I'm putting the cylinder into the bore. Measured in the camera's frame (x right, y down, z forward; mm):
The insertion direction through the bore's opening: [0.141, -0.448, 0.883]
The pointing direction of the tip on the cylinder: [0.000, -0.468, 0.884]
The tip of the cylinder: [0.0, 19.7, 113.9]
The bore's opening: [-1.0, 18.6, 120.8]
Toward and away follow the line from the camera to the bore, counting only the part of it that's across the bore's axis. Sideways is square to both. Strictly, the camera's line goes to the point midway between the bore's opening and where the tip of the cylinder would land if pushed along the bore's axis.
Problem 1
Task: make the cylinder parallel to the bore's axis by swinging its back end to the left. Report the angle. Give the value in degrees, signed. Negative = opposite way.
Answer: +8
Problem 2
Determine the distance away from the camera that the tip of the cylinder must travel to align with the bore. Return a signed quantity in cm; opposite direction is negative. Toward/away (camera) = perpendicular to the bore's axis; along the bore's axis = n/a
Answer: +0.25
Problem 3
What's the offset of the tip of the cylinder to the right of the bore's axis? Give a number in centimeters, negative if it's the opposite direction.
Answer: +0.15
